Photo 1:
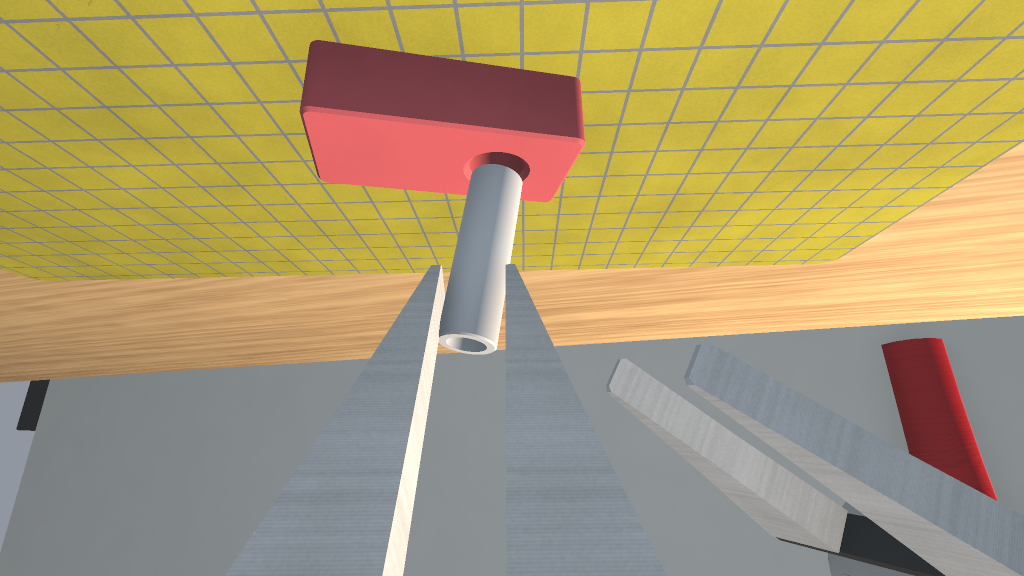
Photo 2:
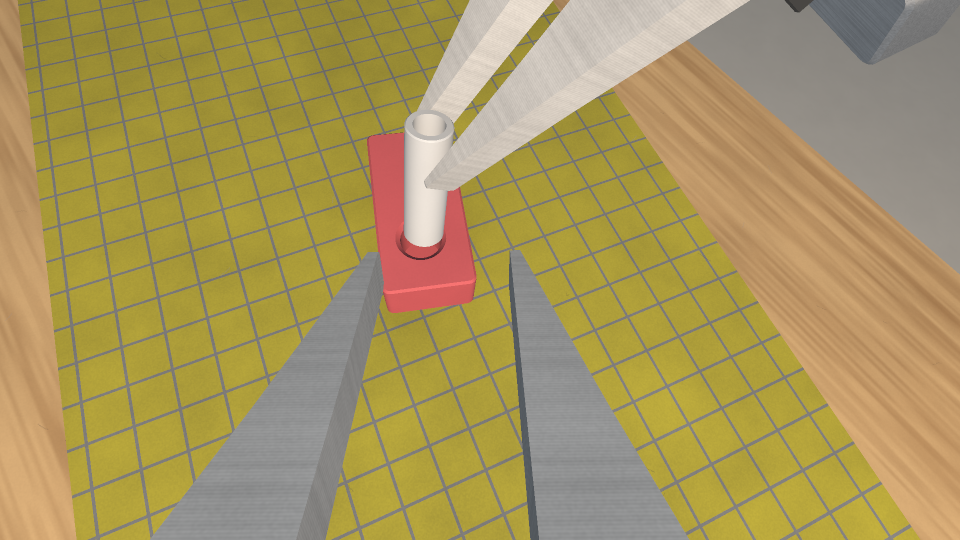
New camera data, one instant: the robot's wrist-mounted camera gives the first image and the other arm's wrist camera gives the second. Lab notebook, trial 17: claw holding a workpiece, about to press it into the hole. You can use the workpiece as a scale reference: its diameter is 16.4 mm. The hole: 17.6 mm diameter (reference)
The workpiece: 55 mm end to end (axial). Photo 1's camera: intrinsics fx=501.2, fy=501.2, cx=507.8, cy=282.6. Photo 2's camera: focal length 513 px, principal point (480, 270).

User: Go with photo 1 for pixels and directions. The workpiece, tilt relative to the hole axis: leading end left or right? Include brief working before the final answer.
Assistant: Leading end at (496, 181)
50 mm back along its center line: (469, 327)
If it were straight, that would be at (497, 335)
The difference has a component of 27.2 px left
At about 3.6 px/mm, that's 27.2 / 3.6 = 7.6 mm
Its rear end leans asin(7.6 / 50) = 9° that way, so its leading end points right
Final answer: right
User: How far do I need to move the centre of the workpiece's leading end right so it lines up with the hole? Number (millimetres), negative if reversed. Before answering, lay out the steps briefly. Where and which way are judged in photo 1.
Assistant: Leading end at (496, 181), hole at (496, 171)
Gap along the axis ≈ 4.5 mm
Pushed straight in, it lands at (496, 168)
Its miss has a component of 0.1 px left
Scale that way ≈ 3.12 px/mm
Offset = 0.1 / 3.12 = 0.0 mm
Final answer: 0.0
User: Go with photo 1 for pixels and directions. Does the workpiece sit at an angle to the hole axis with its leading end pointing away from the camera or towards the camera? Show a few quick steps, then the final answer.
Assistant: If it were straight, the workpiece would be seen about 59° from end-on
It's seen about 53° from end-on
Its rear end leans 59 - 53 = 6° towards the camera, so its leading end points away from the camera
Final answer: away
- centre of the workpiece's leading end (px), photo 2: (423, 231)
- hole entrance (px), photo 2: (420, 237)
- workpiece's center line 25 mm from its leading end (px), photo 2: (426, 188)
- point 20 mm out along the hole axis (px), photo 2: (419, 212)
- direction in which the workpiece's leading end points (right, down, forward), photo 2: [-0.12, 0.57, 0.81]
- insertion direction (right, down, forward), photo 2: [-0.07, 0.42, 0.91]
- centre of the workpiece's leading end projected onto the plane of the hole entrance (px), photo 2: (424, 236)
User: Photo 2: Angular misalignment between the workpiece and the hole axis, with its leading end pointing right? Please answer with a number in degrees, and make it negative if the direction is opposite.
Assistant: -4
